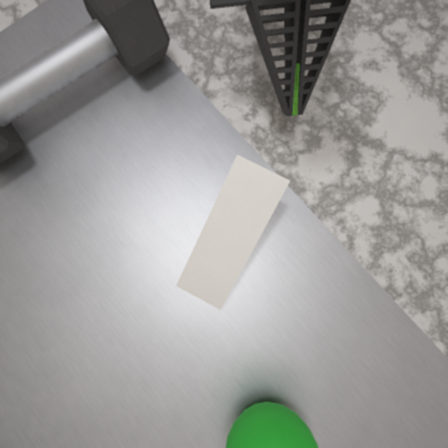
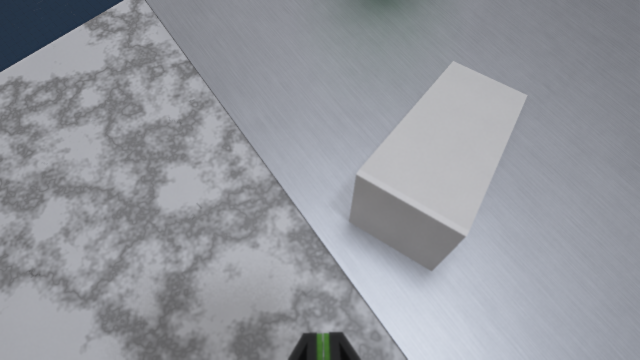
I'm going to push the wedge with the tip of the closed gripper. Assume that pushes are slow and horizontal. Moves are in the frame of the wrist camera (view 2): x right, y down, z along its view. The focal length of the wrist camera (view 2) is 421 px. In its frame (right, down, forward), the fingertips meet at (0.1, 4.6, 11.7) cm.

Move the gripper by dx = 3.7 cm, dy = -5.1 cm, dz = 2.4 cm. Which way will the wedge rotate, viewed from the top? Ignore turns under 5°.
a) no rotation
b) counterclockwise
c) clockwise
a
